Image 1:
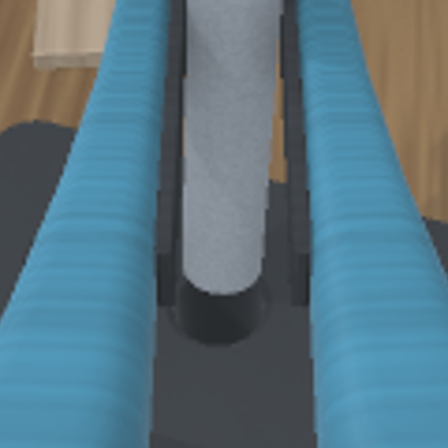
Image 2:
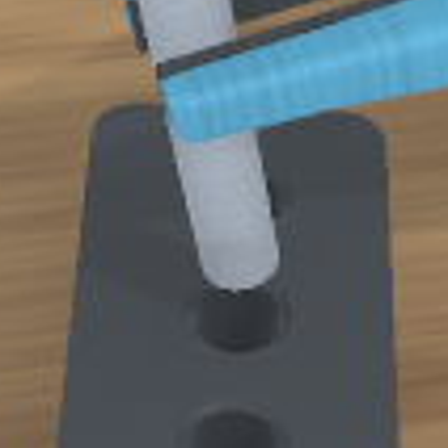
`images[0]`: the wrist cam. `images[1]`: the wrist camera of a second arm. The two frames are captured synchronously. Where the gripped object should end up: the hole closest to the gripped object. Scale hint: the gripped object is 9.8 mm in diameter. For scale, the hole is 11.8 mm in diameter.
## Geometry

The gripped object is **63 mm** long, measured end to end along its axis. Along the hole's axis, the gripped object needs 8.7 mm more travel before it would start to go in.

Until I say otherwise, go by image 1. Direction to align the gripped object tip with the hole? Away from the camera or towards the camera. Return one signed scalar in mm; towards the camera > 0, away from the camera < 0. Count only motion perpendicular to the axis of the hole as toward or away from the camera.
-0.5
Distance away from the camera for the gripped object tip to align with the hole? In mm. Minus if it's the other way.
0.5
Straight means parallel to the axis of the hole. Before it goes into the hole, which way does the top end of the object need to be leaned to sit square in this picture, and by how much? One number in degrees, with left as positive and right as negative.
4°
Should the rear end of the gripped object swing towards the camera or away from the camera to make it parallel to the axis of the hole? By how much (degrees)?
towards, 9 degrees
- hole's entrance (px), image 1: (218, 303)
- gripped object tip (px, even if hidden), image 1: (221, 269)
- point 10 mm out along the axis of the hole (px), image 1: (216, 261)
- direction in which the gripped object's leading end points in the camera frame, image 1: [-0.04, 0.82, 0.57]
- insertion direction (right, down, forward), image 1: [0.02, 0.72, 0.69]
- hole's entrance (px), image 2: (237, 313)
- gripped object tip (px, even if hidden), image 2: (241, 265)
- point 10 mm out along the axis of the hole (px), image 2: (240, 263)
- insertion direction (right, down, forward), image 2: [-0.06, 0.67, 0.74]
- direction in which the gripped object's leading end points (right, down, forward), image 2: [0.11, 0.67, 0.73]
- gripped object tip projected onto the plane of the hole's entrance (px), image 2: (239, 309)
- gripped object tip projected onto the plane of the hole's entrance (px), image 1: (223, 305)
